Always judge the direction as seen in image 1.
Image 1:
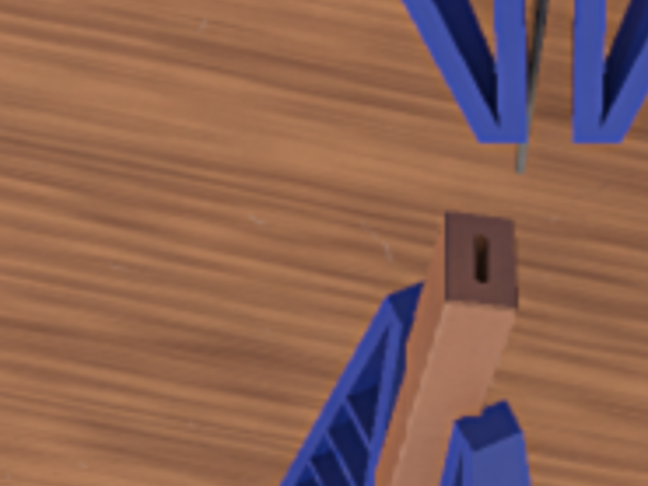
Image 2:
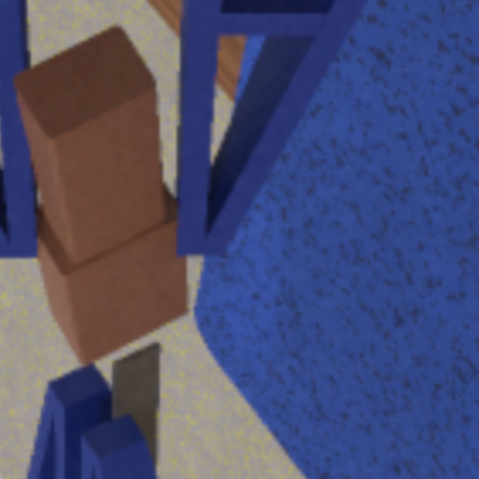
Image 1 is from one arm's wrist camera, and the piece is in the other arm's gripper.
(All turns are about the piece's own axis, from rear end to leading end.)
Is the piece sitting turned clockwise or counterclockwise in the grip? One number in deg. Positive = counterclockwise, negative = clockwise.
-27.4
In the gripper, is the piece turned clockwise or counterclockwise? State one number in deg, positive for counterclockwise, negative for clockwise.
-27.4
